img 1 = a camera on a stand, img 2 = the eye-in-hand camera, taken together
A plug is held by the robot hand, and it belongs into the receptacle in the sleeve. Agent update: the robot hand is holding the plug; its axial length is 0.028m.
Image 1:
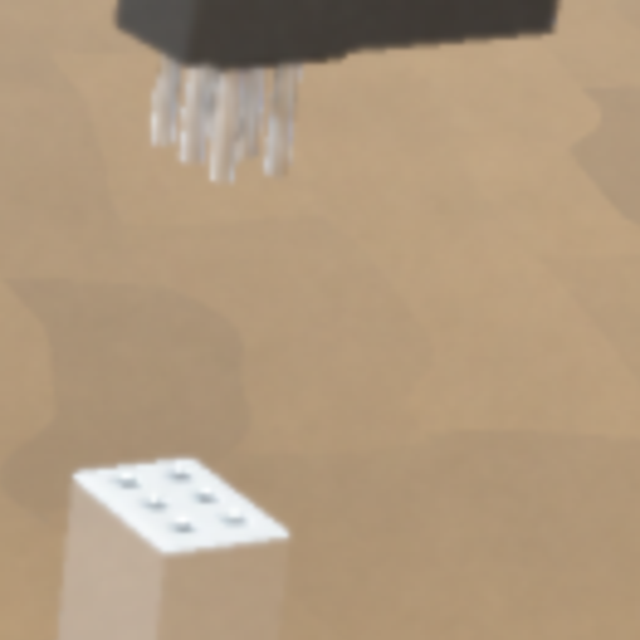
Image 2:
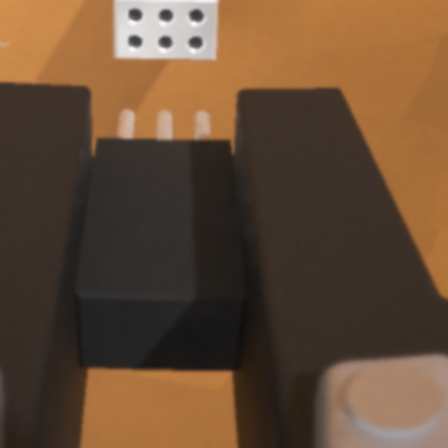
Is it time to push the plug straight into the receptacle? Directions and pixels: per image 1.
Yes. It's lined up and straight, so slide it straight in.
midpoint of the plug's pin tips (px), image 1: (218, 157)
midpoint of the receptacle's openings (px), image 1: (180, 499)
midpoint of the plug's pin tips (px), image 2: (164, 131)
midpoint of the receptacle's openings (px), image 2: (165, 30)
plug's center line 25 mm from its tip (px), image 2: (160, 311)
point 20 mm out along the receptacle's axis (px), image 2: (164, 121)
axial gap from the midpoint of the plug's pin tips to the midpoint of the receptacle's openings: 21.7 mm
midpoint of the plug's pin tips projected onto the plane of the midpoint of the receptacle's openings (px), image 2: (165, 30)
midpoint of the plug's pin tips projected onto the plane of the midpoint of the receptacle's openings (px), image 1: (181, 499)
